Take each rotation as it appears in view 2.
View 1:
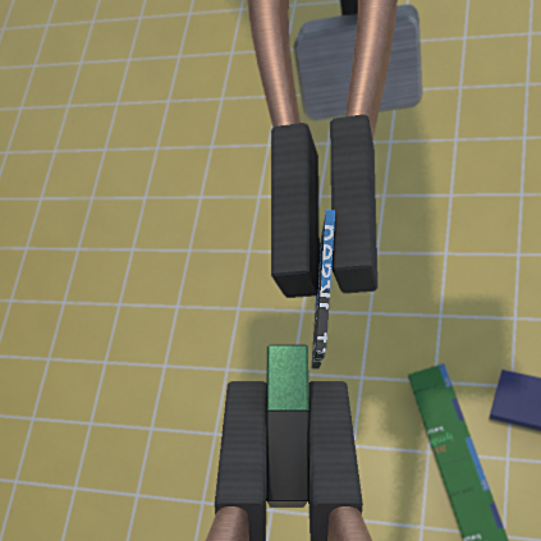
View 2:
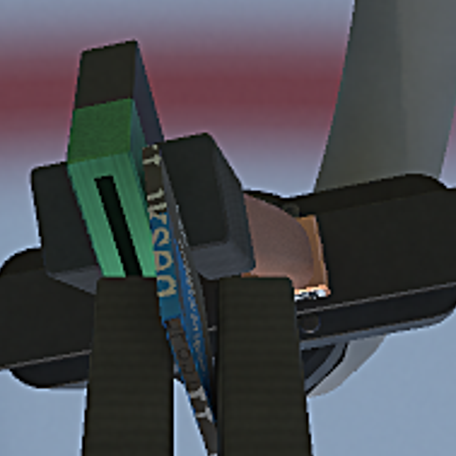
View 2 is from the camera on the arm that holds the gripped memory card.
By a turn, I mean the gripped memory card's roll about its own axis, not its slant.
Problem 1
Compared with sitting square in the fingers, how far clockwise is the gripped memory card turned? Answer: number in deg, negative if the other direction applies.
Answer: -13
